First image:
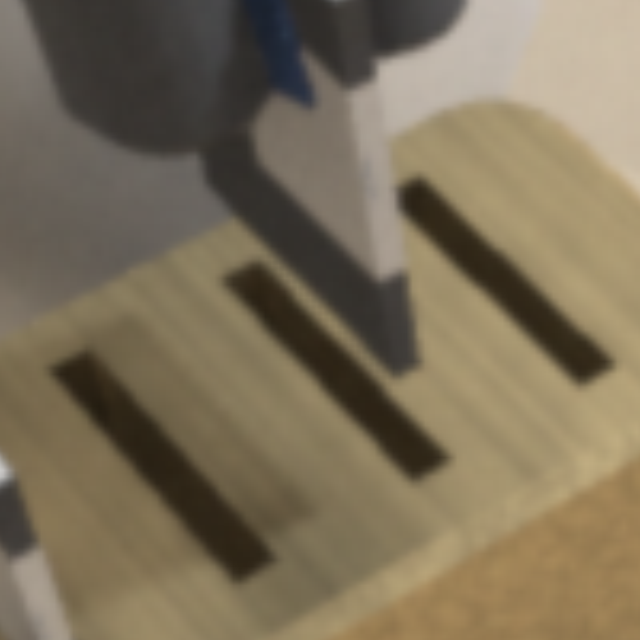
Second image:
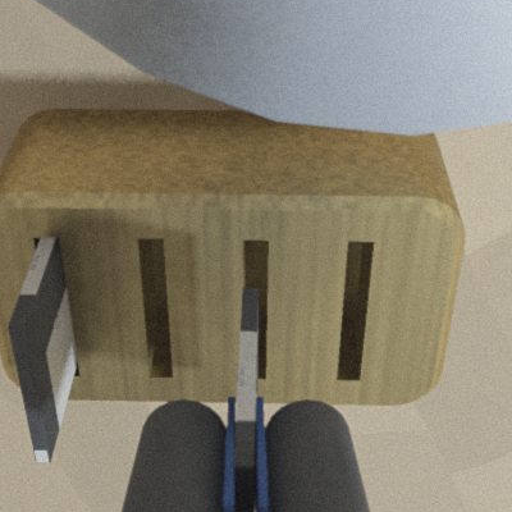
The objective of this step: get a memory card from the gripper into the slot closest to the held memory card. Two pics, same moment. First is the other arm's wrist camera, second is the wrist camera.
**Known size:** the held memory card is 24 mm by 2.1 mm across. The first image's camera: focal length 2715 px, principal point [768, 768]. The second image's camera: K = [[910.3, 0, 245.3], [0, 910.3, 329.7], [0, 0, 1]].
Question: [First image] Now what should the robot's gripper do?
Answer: It's lined up and straight, so push it straight in.

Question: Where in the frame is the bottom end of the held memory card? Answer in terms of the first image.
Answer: [311, 275]

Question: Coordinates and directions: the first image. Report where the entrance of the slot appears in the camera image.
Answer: [333, 367]

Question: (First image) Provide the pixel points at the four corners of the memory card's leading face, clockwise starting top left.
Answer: [206, 188], [231, 175], [422, 368], [396, 382]

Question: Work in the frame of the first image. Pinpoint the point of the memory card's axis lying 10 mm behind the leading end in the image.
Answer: [290, 167]

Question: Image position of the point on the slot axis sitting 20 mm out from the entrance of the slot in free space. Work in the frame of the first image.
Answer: [294, 159]

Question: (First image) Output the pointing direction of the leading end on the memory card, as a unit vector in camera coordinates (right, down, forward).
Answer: [0.00, 0.57, 0.82]

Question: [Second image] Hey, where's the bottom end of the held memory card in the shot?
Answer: [250, 357]

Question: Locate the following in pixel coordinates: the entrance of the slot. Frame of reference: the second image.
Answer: [255, 313]

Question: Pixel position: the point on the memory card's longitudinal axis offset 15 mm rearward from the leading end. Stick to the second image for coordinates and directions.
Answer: [247, 434]

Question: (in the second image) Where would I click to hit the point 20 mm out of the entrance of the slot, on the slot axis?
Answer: [252, 407]

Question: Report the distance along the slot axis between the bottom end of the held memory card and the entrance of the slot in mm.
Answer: 9.7 mm

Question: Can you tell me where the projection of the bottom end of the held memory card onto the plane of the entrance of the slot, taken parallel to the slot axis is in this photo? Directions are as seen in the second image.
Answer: [251, 315]

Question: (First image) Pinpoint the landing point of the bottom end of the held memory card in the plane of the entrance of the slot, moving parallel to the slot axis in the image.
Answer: [329, 372]

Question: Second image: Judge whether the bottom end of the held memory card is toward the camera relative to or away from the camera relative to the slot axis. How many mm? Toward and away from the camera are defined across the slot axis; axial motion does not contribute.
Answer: 0.3 mm away
